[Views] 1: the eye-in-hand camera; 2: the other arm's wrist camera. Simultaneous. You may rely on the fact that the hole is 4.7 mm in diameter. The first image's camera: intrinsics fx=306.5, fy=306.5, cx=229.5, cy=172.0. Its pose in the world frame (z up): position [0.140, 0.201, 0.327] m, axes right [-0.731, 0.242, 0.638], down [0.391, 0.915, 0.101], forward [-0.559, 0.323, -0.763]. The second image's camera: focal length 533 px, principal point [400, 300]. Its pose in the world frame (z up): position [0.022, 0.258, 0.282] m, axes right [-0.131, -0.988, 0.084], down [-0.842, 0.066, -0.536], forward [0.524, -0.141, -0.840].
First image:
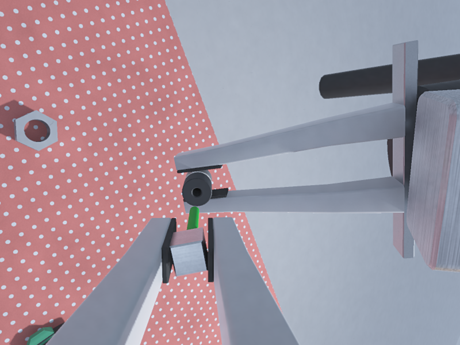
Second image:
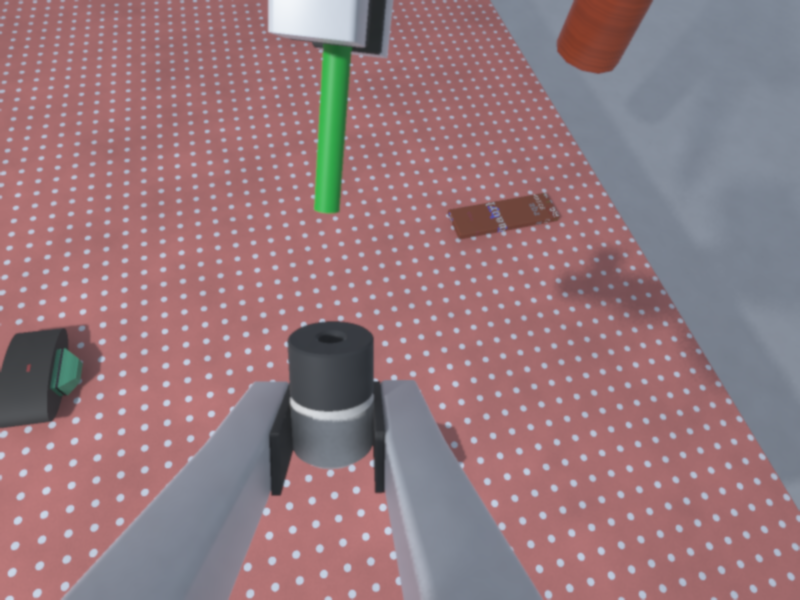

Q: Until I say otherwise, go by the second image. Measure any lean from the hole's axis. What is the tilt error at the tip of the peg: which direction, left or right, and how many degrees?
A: Left, 5°

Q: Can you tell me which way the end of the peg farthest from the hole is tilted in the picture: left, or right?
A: Right

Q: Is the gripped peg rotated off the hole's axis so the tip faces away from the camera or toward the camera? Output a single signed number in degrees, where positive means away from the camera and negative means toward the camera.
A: 2
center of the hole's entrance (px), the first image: [196, 192]
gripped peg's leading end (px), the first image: [194, 210]
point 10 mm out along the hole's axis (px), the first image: [195, 199]
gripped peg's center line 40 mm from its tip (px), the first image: [189, 251]
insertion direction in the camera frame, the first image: [-0.06, -0.28, 0.96]
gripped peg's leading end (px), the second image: [326, 210]
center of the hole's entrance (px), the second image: [331, 336]
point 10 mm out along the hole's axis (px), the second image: [329, 283]
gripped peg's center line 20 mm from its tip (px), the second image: [335, 79]
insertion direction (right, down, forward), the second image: [-0.02, 0.94, 0.35]
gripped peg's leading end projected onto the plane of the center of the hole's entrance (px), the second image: [329, 336]
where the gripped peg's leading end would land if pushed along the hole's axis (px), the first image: [196, 193]

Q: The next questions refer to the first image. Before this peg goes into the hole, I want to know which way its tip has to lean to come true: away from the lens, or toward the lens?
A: Toward the lens

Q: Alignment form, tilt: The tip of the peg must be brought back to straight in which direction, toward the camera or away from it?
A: The tip must be brought back 5° toward the camera.
